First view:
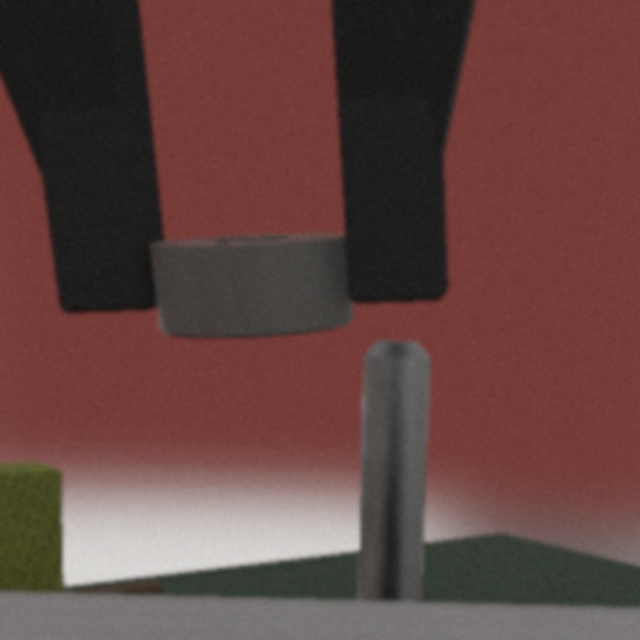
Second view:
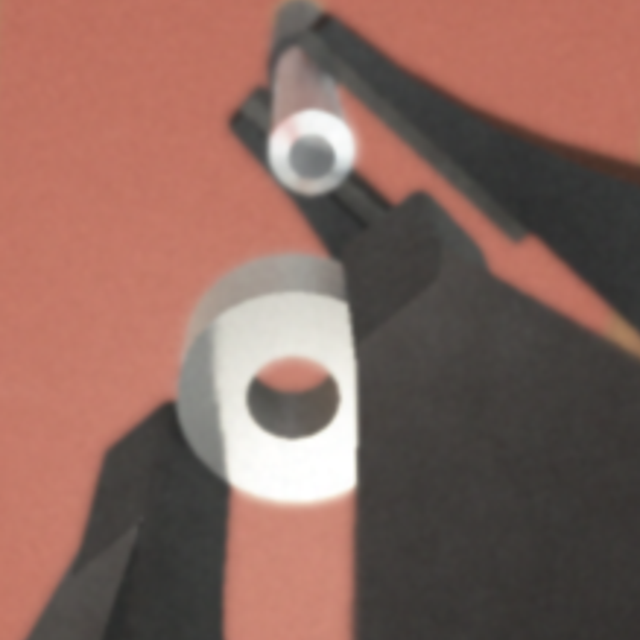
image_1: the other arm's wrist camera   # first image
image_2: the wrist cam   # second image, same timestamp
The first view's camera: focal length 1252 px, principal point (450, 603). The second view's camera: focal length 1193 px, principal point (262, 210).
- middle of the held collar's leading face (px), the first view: (258, 326)
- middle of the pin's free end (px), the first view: (397, 341)
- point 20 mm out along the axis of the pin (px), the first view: (404, 117)
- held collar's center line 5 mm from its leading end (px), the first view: (252, 267)
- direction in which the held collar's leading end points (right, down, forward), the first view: [0.04, 0.94, 0.33]
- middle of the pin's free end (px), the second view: (311, 156)
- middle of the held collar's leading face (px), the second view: (292, 351)
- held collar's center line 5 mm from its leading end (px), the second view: (293, 383)
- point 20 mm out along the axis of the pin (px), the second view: (318, 222)
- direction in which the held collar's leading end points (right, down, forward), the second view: [0.01, -0.35, 0.94]
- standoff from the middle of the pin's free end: 1.1 mm
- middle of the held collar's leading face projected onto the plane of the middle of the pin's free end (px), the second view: (292, 346)
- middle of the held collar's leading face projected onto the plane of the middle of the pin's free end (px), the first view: (258, 339)

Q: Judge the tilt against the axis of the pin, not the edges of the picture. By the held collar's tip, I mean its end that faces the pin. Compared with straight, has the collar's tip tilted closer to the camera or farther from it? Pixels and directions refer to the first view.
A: Farther from the camera.

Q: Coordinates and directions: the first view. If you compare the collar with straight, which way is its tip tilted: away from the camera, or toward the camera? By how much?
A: Away from the camera, 5 degrees

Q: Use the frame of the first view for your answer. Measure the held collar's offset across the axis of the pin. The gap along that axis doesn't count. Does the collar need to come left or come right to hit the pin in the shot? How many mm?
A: Right, 12.6 mm

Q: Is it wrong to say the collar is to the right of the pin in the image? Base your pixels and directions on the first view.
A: Yes

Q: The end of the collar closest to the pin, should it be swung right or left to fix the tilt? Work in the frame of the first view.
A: It should be swung left.

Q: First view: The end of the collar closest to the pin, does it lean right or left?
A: It leans right.

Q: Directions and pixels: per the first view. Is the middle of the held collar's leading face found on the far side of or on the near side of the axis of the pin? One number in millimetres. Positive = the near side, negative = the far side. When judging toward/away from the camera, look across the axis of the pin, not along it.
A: 8.4
